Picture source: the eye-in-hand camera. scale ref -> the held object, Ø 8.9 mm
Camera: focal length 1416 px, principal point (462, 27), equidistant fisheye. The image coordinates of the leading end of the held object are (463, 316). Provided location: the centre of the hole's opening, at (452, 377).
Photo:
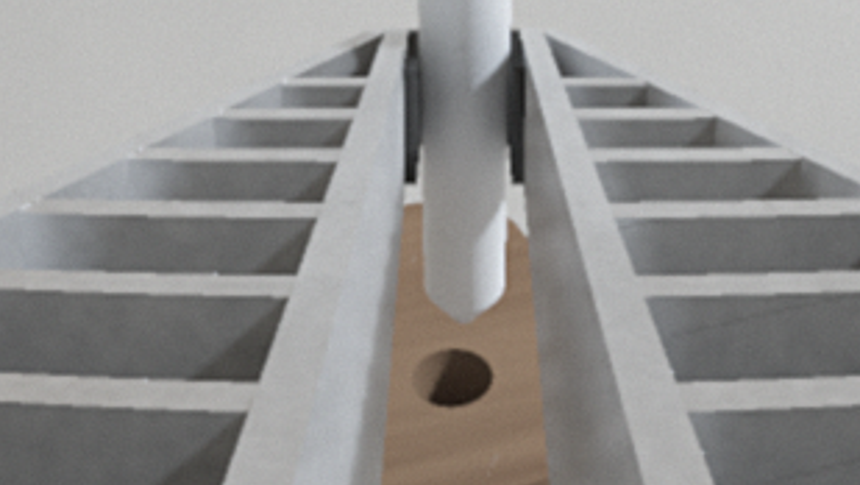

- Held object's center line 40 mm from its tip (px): (464, 31)
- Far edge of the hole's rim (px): (450, 348)
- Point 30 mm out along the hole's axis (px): (438, 186)
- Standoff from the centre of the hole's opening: 12.5 mm
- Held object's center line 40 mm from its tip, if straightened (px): (445, 20)
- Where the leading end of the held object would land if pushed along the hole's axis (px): (468, 389)
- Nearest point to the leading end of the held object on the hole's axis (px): (446, 303)

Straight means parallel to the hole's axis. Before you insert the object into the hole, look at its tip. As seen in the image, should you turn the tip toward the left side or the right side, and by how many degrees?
The right side, 2.5 degrees

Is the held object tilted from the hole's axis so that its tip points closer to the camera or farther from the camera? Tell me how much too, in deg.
Farther, 3.1°

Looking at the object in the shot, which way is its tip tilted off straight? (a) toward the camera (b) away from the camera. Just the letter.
b

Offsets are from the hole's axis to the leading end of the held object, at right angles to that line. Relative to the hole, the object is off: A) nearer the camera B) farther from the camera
A
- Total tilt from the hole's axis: 4.0°
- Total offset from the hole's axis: 2.9 mm
